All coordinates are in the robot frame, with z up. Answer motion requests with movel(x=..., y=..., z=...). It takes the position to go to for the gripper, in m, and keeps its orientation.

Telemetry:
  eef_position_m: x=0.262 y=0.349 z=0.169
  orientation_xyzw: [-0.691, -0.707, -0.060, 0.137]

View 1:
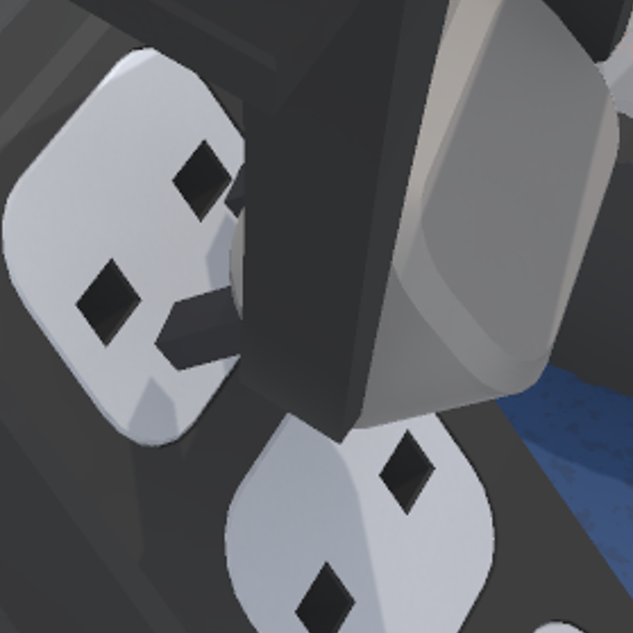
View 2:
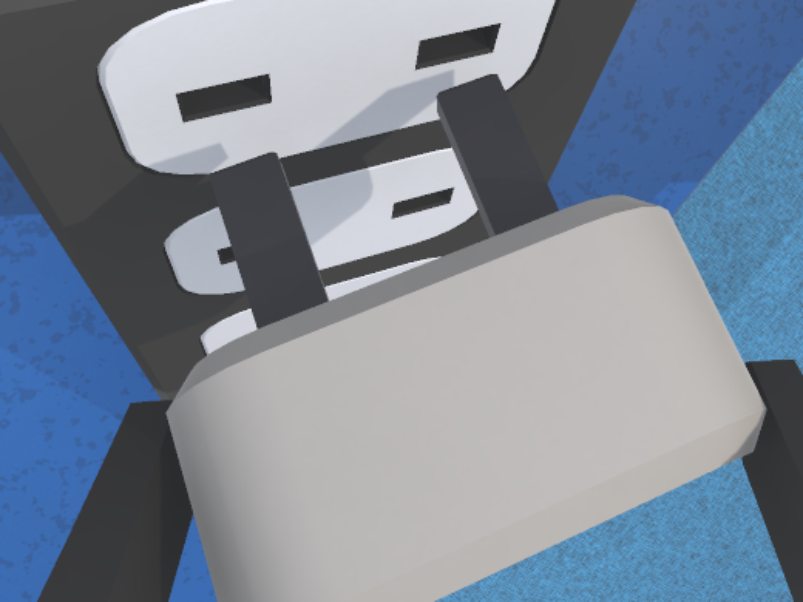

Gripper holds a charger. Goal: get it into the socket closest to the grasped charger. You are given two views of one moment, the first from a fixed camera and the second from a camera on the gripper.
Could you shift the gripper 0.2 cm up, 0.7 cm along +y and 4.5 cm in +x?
movel(x=0.307, y=0.356, z=0.171)
